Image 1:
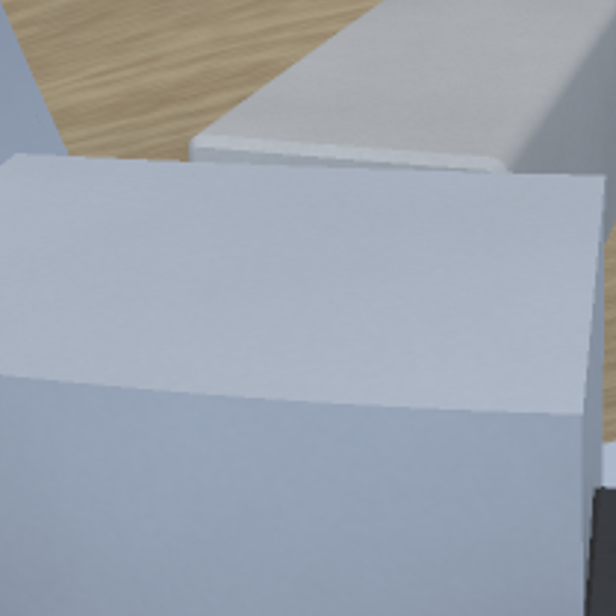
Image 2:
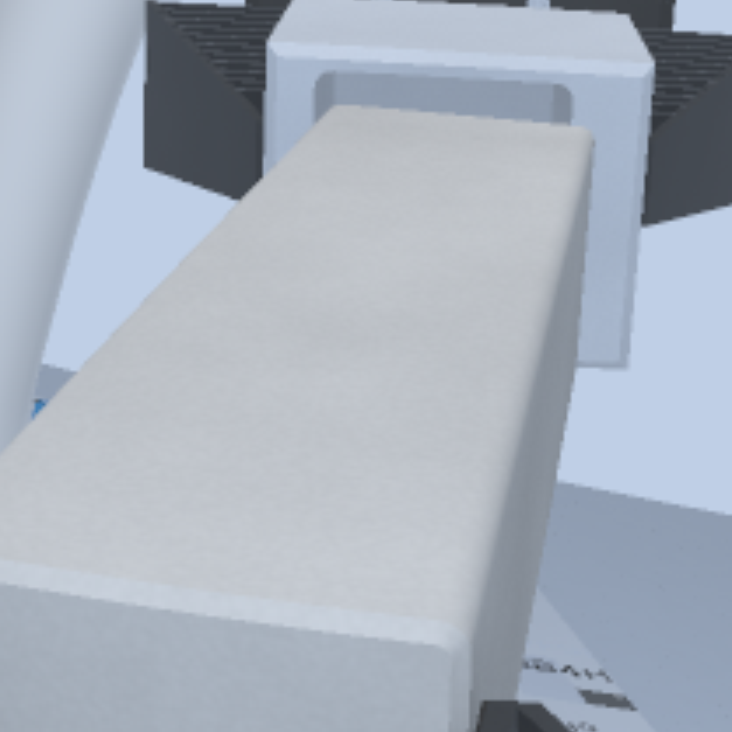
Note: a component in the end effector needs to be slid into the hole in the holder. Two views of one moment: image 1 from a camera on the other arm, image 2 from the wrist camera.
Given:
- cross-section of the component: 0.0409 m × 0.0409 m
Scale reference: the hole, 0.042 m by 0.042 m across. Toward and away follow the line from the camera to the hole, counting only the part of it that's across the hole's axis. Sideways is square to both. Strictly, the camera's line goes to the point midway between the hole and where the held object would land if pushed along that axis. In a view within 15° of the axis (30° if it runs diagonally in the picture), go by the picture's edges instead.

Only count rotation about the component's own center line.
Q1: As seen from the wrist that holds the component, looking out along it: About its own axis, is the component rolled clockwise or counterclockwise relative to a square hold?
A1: clockwise
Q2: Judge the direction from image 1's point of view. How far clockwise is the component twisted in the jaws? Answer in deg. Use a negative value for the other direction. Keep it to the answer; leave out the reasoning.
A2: -4.5
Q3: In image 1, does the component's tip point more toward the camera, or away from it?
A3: toward
